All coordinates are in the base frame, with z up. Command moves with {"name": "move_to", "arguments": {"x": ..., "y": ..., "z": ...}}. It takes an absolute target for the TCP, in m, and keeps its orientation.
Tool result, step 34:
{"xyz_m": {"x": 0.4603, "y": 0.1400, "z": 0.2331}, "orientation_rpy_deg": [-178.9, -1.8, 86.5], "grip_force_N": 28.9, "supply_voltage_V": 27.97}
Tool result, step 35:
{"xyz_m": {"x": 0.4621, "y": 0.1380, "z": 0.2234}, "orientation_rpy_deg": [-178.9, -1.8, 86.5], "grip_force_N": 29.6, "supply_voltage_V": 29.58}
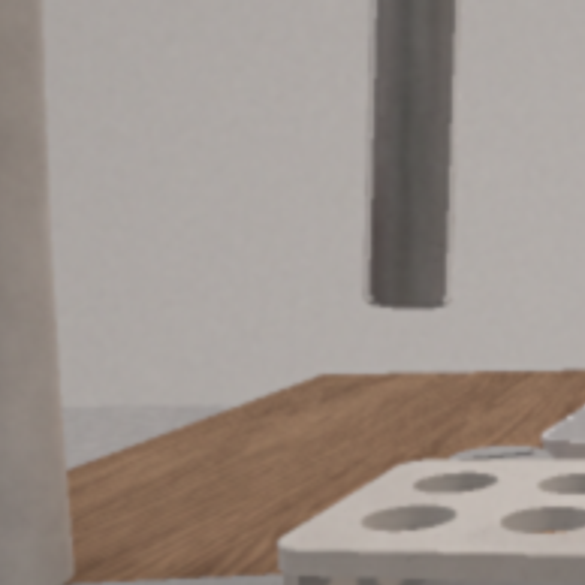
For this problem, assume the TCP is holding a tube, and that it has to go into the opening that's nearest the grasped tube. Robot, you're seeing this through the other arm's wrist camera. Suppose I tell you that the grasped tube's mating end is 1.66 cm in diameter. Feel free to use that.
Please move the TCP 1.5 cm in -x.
{"name": "move_to", "arguments": {"x": 0.4471, "y": 0.1380, "z": 0.2234}}
